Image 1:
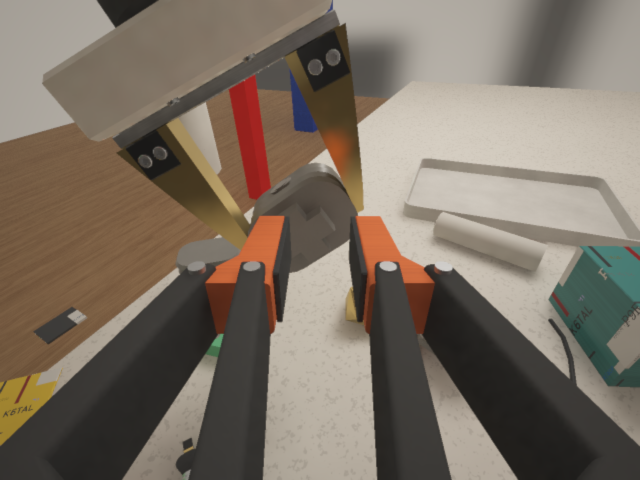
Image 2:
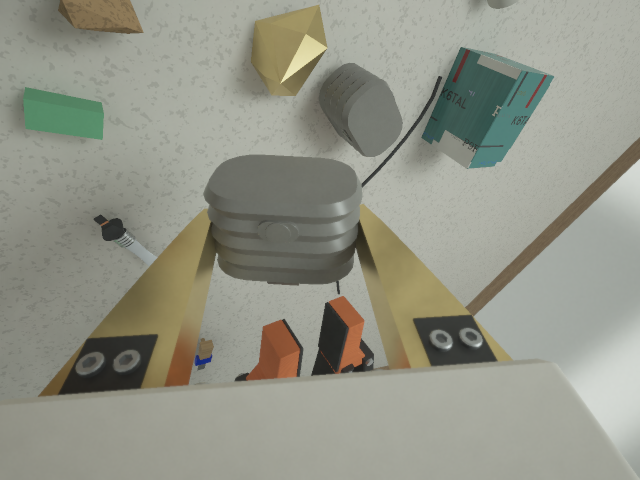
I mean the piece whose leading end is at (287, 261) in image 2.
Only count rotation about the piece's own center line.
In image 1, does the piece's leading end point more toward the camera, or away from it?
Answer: Toward

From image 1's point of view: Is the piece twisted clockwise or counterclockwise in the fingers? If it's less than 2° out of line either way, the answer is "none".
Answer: Counterclockwise

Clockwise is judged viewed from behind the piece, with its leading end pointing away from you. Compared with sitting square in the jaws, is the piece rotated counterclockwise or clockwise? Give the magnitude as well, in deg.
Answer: 9° clockwise
